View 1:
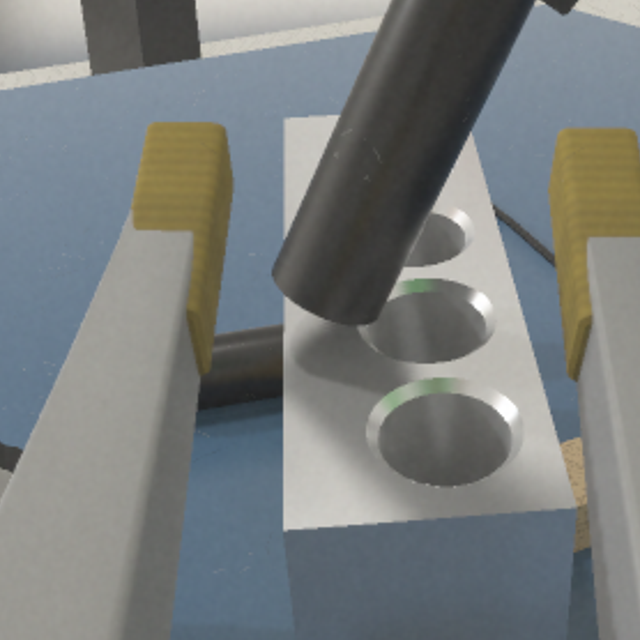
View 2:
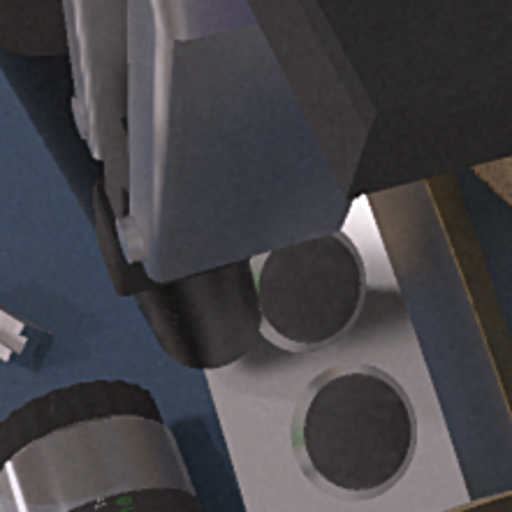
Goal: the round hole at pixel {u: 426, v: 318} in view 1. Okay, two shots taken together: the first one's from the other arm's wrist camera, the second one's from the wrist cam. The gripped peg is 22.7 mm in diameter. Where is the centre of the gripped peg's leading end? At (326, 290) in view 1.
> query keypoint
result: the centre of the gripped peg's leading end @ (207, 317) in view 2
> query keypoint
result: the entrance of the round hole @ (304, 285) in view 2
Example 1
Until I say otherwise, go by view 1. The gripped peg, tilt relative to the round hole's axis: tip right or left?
left
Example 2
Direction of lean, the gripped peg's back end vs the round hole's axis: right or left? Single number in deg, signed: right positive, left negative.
26
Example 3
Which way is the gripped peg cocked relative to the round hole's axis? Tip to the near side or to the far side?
near side
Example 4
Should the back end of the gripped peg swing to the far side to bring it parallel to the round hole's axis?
no
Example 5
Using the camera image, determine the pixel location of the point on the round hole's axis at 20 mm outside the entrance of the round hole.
(425, 234)
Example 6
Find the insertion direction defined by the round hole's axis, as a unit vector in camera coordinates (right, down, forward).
[0.03, 0.84, 0.55]
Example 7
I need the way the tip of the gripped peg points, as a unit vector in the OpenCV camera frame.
[-0.40, 0.83, 0.38]
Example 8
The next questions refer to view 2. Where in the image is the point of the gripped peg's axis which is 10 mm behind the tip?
(200, 300)
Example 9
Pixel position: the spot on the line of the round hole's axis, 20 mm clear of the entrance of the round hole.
(258, 273)
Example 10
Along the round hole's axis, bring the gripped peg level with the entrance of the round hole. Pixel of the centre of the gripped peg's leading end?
(227, 320)
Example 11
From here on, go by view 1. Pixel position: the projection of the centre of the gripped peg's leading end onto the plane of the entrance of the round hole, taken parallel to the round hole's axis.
(329, 325)
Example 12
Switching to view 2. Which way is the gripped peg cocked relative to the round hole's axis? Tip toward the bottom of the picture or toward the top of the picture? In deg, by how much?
19° down
